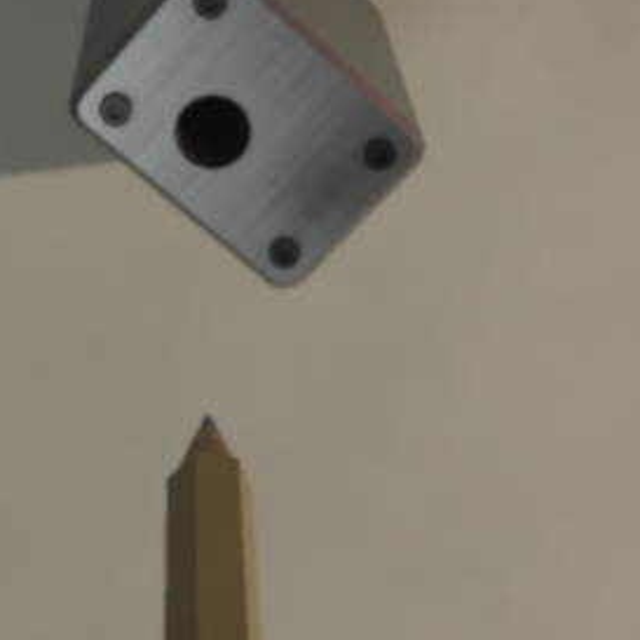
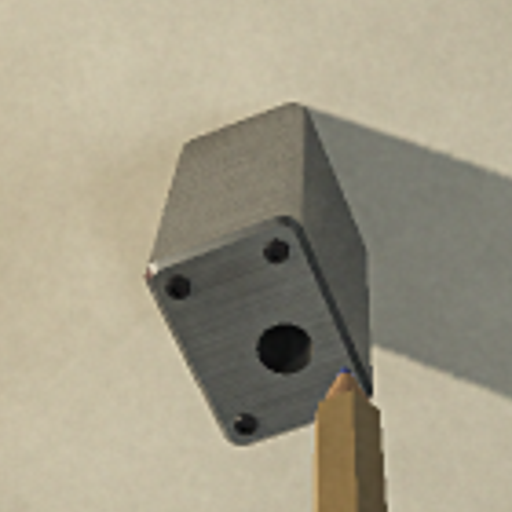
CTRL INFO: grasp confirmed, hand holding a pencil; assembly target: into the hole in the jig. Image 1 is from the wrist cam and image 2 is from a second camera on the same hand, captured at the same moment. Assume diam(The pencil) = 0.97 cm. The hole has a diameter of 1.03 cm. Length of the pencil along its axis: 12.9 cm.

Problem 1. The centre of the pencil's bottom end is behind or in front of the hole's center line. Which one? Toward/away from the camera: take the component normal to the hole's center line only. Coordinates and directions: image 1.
Behind

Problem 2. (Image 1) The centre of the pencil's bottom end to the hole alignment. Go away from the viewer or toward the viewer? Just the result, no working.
Toward

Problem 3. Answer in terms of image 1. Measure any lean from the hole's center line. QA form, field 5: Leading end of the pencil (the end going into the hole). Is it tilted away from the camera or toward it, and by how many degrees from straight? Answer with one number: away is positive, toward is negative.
-2°

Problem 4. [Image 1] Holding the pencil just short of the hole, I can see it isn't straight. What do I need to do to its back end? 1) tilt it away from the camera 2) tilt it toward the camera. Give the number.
2
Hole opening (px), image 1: (212, 132)
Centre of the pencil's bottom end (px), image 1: (208, 418)
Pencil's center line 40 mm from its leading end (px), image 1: (212, 618)
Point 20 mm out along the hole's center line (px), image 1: (214, 185)
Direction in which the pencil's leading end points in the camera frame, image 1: [-0.01, -0.54, 0.84]
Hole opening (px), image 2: (285, 349)
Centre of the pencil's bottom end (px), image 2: (345, 369)
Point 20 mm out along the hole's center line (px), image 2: (281, 406)
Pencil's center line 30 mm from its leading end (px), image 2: (348, 477)
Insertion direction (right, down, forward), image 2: [0.00, -0.53, 0.85]
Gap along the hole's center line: 40.7 mm
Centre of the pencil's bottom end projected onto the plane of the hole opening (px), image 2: (343, 254)
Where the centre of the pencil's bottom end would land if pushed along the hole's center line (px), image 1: (206, 281)
